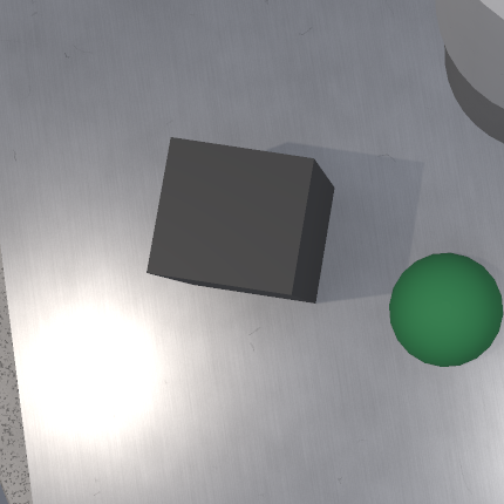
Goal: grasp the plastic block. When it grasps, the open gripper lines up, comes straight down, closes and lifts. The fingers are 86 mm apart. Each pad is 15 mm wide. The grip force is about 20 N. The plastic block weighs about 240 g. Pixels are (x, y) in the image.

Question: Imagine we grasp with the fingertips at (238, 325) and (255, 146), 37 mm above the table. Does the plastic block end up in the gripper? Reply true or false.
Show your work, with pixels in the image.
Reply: Way in: clear.
The fingers overlap it by 30 mm from their tips.
Width at the pads: 61 mm
Once gripped, the pads press on it head-on.
Weight: about 240 g
Center of mass: (248, 226), 2 mm horizontally from the middle of where it's gripped
The pads can hold that.
Answer: true
